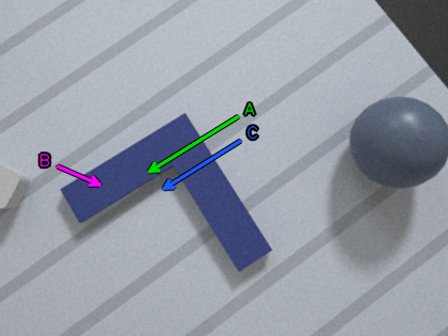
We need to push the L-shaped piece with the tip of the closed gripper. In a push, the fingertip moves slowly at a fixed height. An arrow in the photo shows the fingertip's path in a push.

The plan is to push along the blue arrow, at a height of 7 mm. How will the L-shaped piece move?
It slides along with almost no turn.
